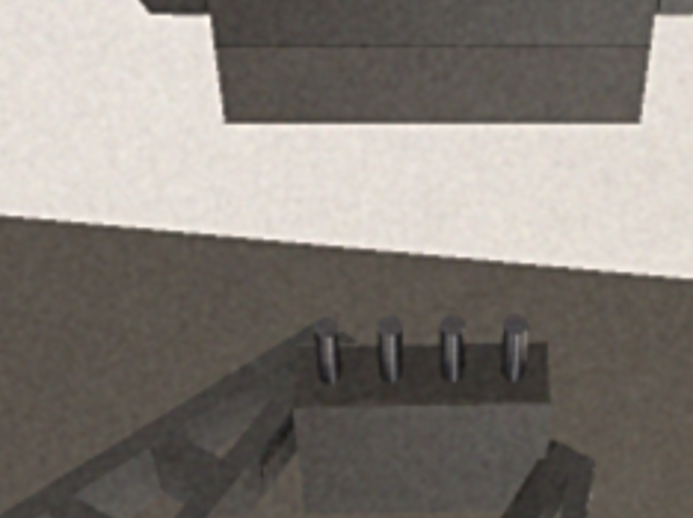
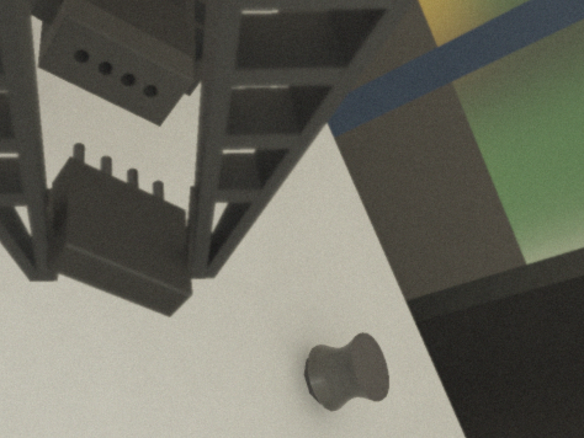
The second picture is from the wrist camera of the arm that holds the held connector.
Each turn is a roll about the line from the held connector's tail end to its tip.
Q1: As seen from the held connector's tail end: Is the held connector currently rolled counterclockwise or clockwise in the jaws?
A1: clockwise

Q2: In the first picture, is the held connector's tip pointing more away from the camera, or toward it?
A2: toward

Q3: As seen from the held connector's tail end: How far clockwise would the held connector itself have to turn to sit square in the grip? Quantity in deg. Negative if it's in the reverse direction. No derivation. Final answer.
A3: -31.8

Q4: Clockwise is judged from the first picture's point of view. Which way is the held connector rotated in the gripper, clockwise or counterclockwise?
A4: counterclockwise

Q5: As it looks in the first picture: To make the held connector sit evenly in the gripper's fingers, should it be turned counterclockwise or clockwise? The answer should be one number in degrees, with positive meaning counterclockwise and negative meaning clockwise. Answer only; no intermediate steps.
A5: -31.8
